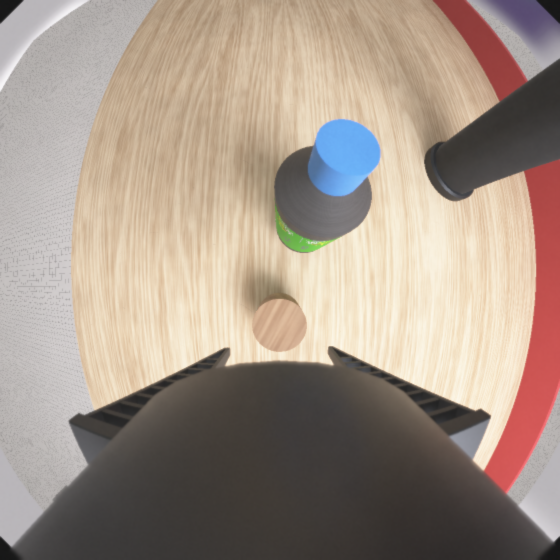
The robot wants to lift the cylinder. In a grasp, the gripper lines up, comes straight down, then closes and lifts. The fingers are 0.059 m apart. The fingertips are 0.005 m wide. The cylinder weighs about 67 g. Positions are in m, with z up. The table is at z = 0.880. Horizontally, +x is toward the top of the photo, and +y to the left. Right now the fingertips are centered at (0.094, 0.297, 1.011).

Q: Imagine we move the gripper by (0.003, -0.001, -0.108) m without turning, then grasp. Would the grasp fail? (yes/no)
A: no

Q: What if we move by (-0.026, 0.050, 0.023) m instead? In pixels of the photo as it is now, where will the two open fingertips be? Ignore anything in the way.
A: (146, 395) and (241, 406)

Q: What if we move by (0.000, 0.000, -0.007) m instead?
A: (232, 347) and (325, 346)
